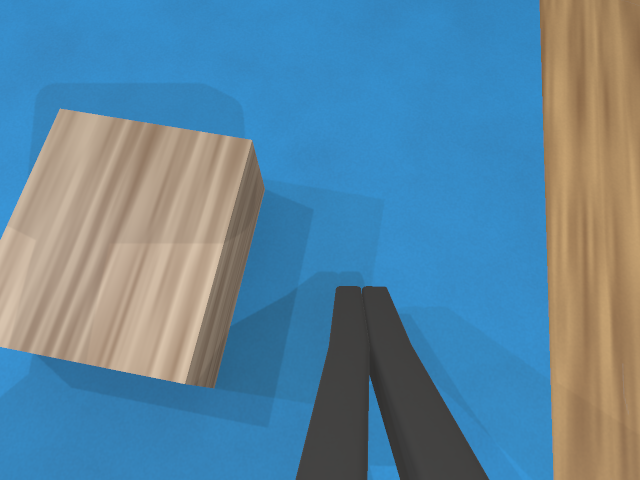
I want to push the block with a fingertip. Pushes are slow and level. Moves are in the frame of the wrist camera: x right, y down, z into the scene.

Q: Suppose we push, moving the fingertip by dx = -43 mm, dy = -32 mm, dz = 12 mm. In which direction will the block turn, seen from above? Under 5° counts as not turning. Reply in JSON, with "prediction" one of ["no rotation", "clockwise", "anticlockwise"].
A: {"prediction": "anticlockwise"}

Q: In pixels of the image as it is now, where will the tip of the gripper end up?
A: (199, 179)

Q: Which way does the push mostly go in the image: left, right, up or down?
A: left
